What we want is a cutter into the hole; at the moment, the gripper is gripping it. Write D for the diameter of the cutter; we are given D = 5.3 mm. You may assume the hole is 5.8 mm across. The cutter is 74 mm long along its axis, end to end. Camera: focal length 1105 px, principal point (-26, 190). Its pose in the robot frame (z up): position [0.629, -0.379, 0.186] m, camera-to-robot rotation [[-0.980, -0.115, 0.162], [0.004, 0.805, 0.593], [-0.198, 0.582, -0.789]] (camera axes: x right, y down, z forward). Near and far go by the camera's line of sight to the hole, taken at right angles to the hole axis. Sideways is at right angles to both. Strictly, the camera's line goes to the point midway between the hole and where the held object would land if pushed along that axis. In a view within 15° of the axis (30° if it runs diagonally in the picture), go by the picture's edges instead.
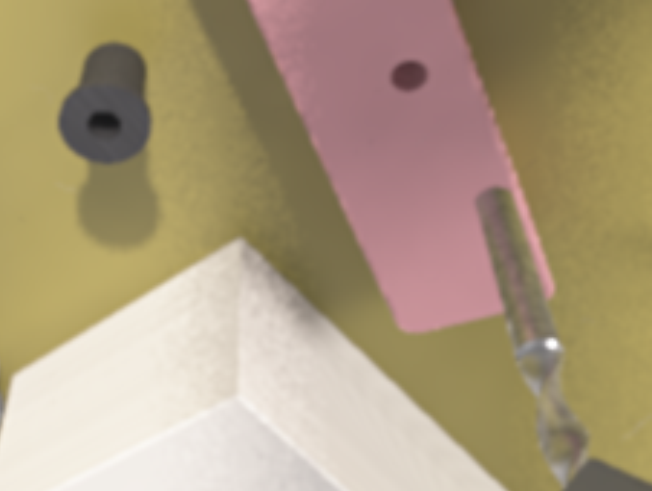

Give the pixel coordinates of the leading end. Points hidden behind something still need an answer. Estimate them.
(493, 199)
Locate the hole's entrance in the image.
(409, 76)
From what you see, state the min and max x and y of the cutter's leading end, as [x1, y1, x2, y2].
[478, 187, 509, 210]
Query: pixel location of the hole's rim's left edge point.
(390, 81)
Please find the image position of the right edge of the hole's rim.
(428, 71)
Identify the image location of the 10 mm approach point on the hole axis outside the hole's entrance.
(416, 108)
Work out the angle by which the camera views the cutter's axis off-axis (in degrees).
37°
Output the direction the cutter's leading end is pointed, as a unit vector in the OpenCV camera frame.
[0.20, -0.58, 0.79]
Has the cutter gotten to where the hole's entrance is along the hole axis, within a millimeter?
No
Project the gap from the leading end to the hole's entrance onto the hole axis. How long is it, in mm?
22.5 mm
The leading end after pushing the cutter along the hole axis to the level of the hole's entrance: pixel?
(470, 118)
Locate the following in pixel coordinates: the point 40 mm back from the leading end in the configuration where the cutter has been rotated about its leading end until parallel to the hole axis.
(552, 397)
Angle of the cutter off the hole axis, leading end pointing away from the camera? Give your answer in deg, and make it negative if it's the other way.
0
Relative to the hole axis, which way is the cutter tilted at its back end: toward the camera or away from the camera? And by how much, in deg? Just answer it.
0°
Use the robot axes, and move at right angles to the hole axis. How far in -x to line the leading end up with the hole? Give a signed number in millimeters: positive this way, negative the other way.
-11.0
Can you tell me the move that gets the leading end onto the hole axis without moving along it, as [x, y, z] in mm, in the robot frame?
[11.0, -6.6, 0.0]
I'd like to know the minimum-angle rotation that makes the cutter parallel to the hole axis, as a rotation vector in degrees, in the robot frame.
[0, 0, 0]
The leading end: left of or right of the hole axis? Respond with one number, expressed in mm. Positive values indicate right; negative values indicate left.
7.2
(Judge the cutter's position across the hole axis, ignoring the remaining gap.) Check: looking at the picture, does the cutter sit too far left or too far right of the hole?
Too far right
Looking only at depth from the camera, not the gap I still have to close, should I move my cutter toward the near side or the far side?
Toward the near side.
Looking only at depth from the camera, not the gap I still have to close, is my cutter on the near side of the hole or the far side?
It's on the far side.
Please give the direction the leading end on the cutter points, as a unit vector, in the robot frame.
[0.00, 0.00, -1.00]
